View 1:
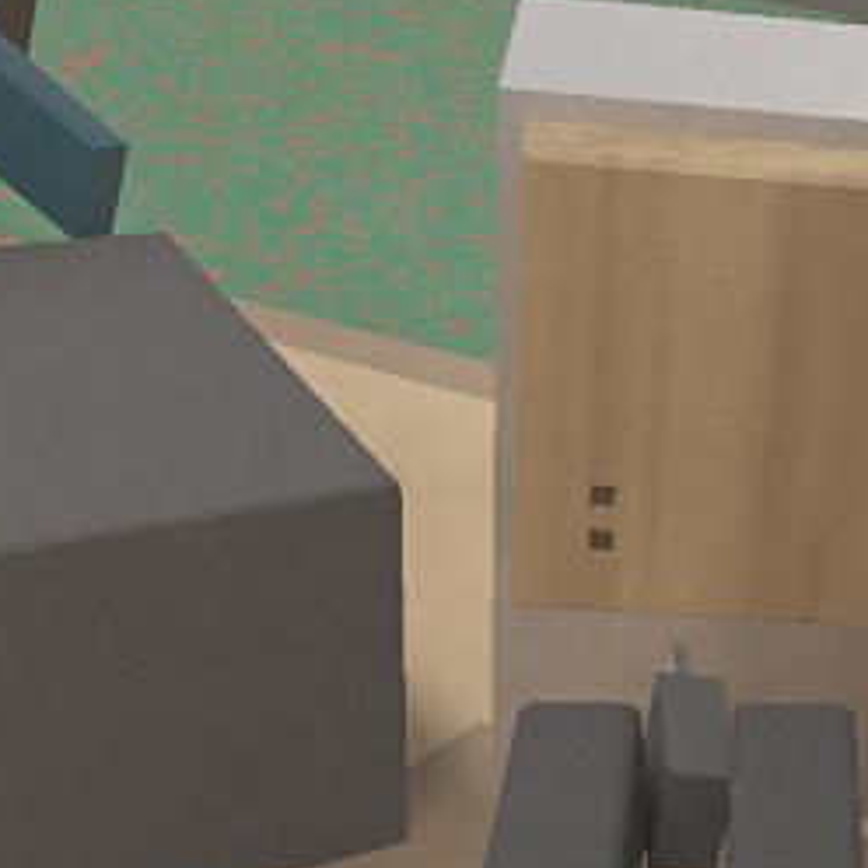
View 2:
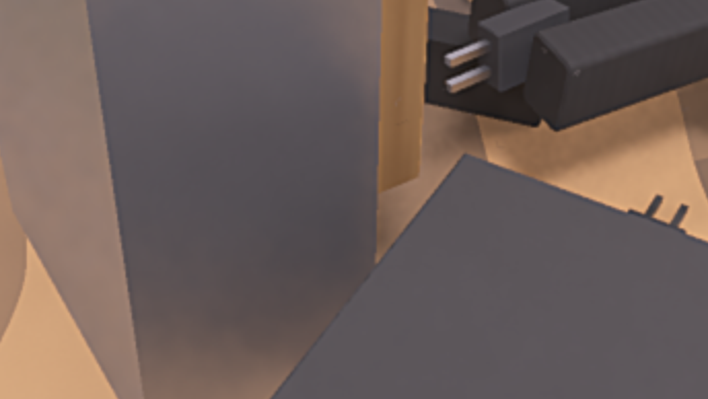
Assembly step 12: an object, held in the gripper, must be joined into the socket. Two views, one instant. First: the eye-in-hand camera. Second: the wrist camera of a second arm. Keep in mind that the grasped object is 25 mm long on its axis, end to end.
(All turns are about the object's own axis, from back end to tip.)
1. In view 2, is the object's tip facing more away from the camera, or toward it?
toward
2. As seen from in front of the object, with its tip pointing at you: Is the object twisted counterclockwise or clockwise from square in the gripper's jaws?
counterclockwise
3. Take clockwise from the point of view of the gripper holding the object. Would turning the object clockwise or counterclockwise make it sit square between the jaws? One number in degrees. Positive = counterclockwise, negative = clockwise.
12
